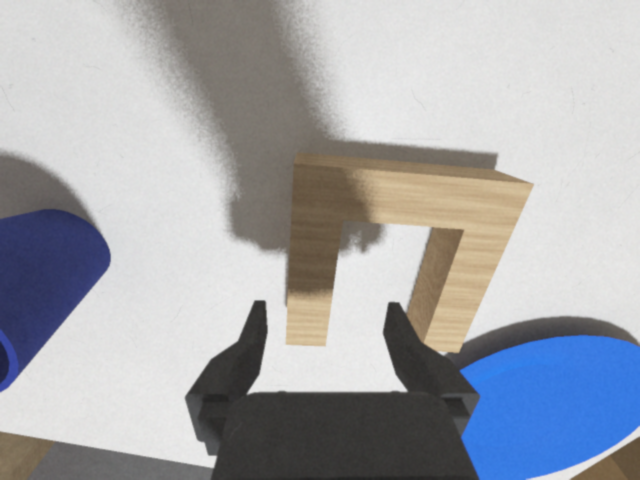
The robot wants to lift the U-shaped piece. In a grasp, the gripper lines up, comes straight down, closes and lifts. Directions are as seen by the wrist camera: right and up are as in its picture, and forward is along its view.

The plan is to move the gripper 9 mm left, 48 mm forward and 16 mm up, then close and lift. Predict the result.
It's held firmly, and lifts cleanly.
